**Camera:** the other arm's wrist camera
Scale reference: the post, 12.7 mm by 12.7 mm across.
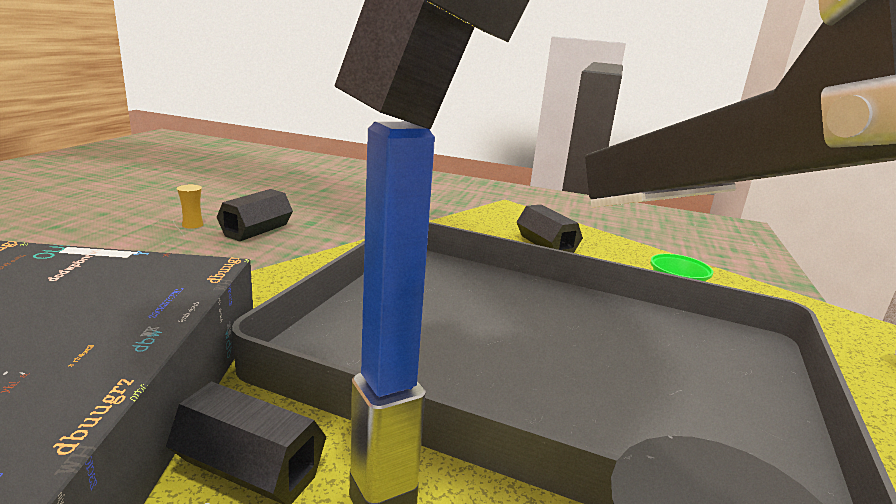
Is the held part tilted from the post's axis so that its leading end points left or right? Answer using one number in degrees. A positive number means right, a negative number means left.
-19
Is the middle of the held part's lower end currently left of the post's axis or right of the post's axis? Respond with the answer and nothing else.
left
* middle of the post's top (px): x=401, y=124
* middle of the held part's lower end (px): x=385, y=104
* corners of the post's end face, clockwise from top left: x=372, y=121, x=410, y=120, x=430, y=128, x=390, y=129
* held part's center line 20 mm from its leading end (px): x=417, y=23
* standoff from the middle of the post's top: 4.1 mm
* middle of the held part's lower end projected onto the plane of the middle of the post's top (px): x=385, y=121
